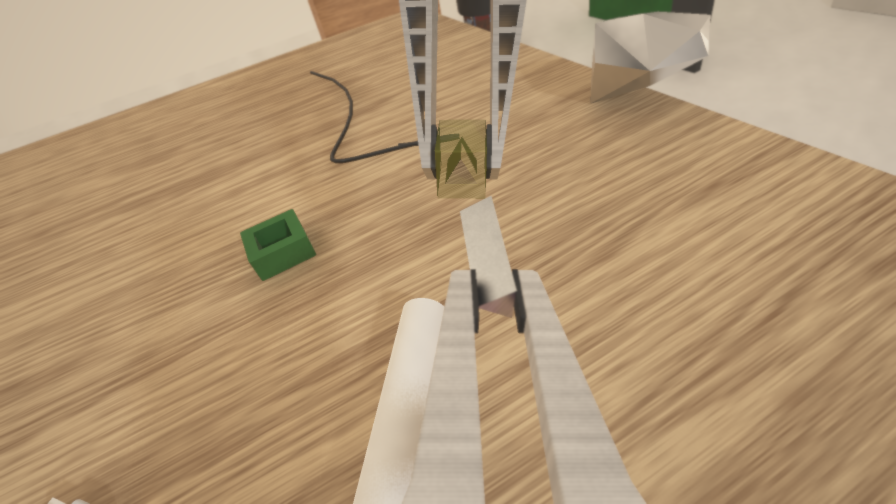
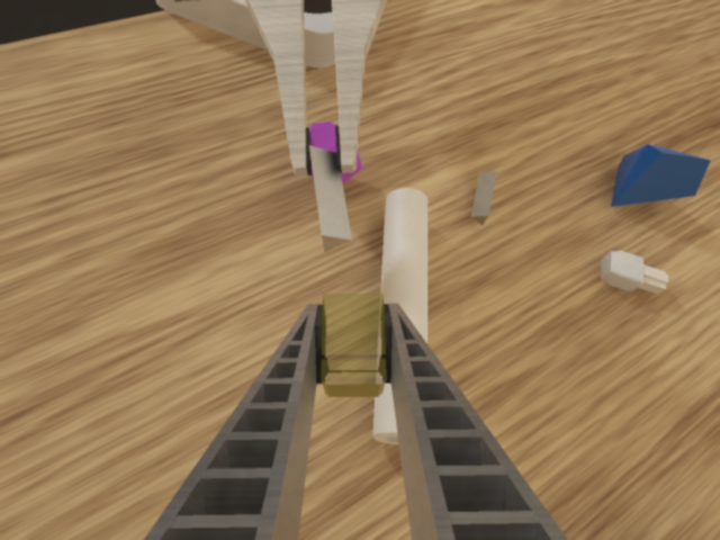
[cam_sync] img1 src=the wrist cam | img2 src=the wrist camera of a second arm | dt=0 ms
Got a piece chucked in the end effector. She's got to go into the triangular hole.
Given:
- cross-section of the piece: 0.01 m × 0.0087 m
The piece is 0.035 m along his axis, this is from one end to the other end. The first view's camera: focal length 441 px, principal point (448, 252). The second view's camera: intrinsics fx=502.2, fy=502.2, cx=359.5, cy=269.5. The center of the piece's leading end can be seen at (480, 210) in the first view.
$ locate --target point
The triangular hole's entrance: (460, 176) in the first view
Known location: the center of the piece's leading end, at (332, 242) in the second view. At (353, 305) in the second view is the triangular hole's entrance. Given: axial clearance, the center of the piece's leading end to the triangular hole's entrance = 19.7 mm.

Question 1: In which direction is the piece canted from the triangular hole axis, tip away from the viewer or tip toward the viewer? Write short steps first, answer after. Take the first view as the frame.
Tip at (480, 210)
30 mm back along its center line: (498, 290)
If it were straight, that would be at (480, 284)
The difference has a component of 5.8 px away from the viewer
At about 3.01 px/mm, that's 5.8 / 3.01 = 1.9 mm
Its tail end leans asin(1.9 / 30) = 4° that way, so its tip points toward the viewer
Answer: toward
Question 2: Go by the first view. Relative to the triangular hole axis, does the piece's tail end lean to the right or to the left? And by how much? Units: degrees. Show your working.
Tip at (480, 210)
30 mm back along its center line: (498, 290)
If it were straight, that would be at (480, 284)
The difference has a component of 17.7 px to the right
At about 4.27 px/mm, that's 17.7 / 4.27 = 4.1 mm
Its tail end leans asin(4.1 / 30) = 8° that way, so its tip points to the left
Answer: right, 8 deg
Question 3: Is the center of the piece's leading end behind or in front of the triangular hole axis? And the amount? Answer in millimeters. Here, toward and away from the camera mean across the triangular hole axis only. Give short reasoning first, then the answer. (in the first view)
The first view: tip at (480, 210), triangular hole at (460, 176)
The second view: tip at (332, 242), triangular hole at (353, 305)
Let g be the gap along the axis, d the offset away from the first view's camera, and s the offset to the right in the first view
s ≈ 6.0 mm
In the first view it looks 9.3 mm out along the axis: 0.52 g + 0.86 d - 0.03 s = 9.3
In the second view it looks 18.6 mm out along the axis: 0.93 g - 0.37 d - 0.01 s = 18.6
Solving: g = 19.7 mm, d = -0.9 mm
Answer: in front, 0.9 mm
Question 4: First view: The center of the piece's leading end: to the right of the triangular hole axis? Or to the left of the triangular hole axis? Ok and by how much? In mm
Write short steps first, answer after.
Tip at (480, 210), triangular hole at (460, 176)
Gap along the axis ≈ 19.7 mm
Pushed straight in, it lands at (479, 174)
Its miss has a component of 18.7 px to the right
Scale that way ≈ 3.13 px/mm
Offset = 18.7 / 3.13 = 6.0 mm
Answer: right, 6.0 mm
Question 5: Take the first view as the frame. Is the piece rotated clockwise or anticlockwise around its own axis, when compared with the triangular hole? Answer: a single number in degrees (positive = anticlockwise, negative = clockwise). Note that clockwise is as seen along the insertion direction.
-32
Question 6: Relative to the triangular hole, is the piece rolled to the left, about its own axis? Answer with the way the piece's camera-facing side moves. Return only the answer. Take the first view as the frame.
no
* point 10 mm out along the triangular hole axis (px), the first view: (460, 193)
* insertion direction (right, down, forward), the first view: [0.05, -0.65, 0.76]
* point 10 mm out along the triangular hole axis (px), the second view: (353, 273)
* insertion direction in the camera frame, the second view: [0.01, 0.90, -0.43]
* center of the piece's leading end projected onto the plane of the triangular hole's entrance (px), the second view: (331, 304)
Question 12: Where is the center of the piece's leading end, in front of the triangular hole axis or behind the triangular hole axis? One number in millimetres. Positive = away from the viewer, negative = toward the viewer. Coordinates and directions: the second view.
-0.6
